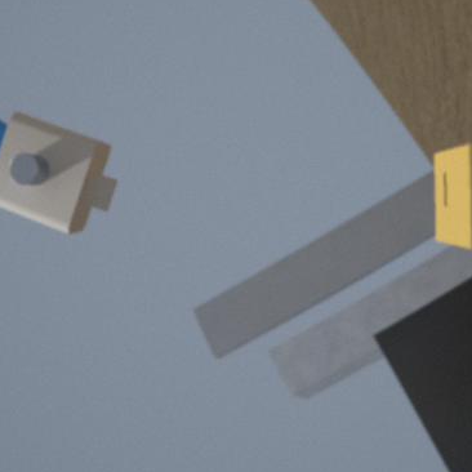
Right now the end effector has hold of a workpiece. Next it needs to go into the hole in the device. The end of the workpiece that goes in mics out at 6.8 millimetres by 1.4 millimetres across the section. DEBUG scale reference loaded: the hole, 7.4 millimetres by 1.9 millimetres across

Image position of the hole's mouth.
(445,189)
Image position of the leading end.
(111,196)
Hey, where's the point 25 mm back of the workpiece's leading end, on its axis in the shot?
(6,156)
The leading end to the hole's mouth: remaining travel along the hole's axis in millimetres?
68.9 mm
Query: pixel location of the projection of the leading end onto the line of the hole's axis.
(115,195)
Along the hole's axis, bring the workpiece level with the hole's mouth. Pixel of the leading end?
(450,189)
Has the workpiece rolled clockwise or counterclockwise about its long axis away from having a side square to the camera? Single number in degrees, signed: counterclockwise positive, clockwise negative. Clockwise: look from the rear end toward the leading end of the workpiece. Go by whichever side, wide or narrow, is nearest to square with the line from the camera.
-4
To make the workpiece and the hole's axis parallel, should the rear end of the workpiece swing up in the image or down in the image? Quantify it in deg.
down, 20°
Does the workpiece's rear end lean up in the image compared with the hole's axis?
yes
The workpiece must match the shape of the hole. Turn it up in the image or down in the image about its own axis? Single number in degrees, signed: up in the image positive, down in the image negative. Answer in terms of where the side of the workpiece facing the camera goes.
0
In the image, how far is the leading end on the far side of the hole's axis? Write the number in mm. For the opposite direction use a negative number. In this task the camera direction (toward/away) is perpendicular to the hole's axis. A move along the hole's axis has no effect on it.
-3.3
